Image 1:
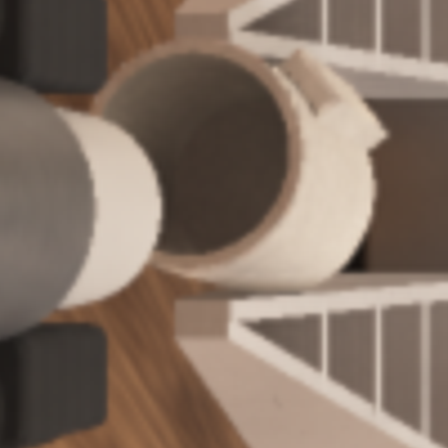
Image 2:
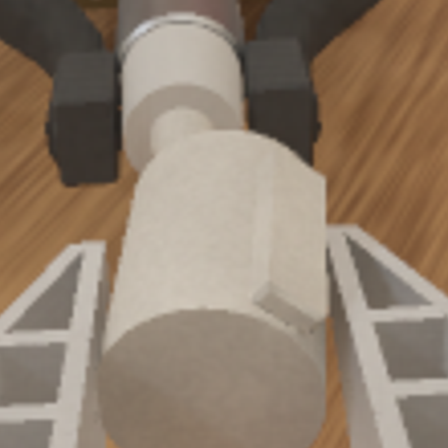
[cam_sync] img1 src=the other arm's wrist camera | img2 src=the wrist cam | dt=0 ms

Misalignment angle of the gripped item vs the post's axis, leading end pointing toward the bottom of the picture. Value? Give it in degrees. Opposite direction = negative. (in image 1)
-5.9
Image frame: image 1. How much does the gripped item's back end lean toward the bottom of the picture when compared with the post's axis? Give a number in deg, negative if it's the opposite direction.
+5.9
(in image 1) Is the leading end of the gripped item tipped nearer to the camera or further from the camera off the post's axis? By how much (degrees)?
Nearer, 2.8°
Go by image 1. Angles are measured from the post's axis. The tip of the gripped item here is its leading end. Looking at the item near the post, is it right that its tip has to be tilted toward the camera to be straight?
No
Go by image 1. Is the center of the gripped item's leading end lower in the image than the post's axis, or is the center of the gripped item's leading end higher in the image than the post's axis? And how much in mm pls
Higher, 4.4 mm
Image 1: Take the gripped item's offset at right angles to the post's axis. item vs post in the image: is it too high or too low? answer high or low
high
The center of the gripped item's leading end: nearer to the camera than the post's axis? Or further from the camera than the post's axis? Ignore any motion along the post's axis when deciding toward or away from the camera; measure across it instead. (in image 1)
Nearer
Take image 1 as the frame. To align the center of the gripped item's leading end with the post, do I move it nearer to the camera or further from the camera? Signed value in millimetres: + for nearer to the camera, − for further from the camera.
-1.6
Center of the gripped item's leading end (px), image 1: (189, 153)
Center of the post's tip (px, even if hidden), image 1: (125, 208)
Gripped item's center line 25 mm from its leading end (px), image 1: (264, 188)
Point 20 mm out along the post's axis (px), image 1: (208, 208)
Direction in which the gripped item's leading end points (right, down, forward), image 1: [-0.28, -0.10, -0.95]
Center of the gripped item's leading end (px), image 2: (228, 212)
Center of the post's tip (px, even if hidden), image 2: (184, 184)
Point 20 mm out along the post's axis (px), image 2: (187, 287)
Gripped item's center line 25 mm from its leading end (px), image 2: (211, 377)
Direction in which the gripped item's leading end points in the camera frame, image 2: [0.08, -0.59, 0.80]
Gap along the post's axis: 9.7 mm
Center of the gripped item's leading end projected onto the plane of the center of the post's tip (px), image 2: (224, 166)
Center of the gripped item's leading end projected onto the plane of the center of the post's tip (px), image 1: (147, 150)
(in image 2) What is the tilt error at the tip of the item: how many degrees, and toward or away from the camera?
3.1° toward the camera
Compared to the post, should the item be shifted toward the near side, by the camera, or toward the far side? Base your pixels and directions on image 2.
Toward the far side, 1.8 mm.
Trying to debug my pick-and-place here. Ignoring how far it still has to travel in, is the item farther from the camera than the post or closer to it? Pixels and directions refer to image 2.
Closer
